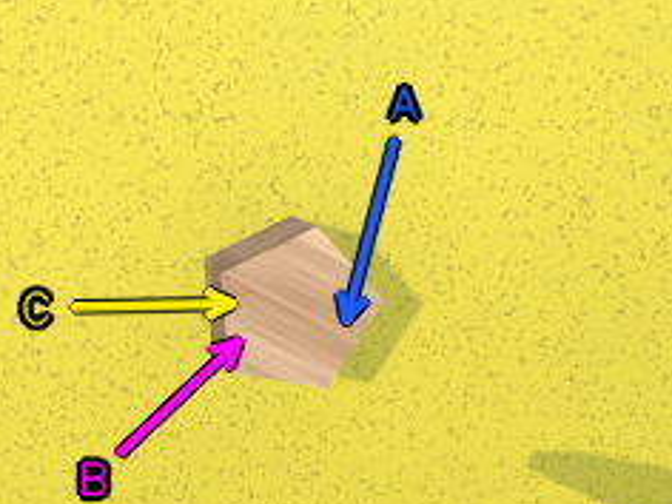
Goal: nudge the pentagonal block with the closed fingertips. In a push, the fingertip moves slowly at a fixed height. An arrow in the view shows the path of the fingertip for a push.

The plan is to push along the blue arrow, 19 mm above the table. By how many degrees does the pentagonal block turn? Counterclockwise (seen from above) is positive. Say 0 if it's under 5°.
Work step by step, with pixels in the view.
The push goes from (394, 141) to (346, 320).
In the view, it goes mostly down.
The center of mass is at (283, 303). Projected to the push's height, it's at (291, 309).
The push's line passes right of the center of mass.
Pushing down, right of the center of mass, turns it clockwise.
Answer: -31
